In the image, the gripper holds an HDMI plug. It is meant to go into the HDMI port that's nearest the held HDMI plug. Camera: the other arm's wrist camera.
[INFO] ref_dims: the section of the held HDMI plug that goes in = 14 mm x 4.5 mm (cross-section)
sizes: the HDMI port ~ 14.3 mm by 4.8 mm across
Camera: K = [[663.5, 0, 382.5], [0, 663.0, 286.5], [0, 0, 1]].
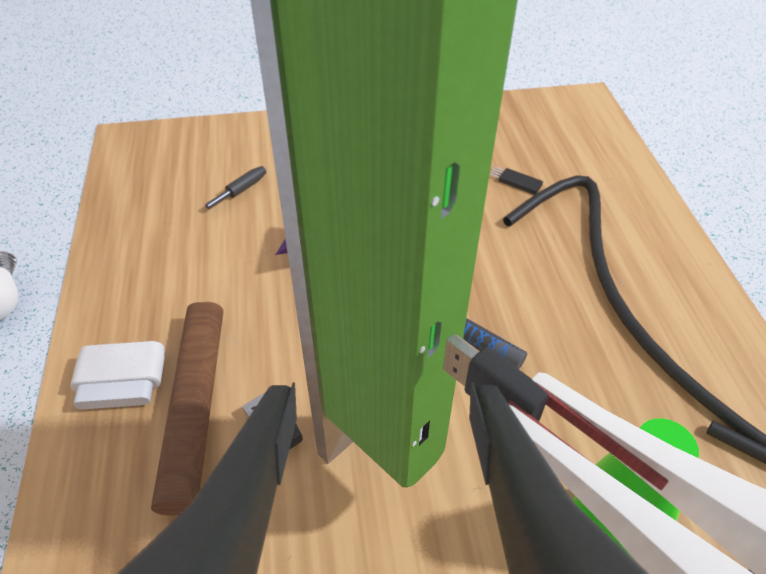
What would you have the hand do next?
It's lined up and straight, so guide it straight in.
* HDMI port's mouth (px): (434, 338)
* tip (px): (449, 349)
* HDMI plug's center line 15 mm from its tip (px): (492, 382)
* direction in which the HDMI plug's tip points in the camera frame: [-0.71, -0.53, 0.46]
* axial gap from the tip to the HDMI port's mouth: 5 mm
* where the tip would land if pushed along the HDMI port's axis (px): (434, 338)
